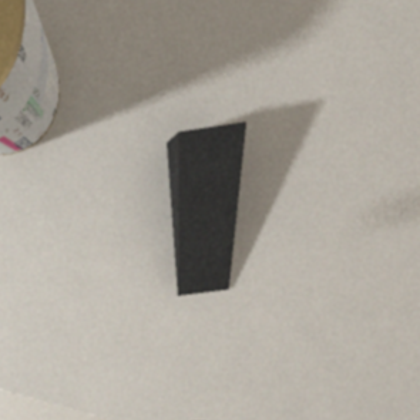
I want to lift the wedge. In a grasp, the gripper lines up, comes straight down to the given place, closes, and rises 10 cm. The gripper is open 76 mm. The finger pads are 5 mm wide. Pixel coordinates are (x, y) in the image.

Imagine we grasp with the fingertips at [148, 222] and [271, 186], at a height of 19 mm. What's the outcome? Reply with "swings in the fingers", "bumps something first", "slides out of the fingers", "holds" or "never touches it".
holds
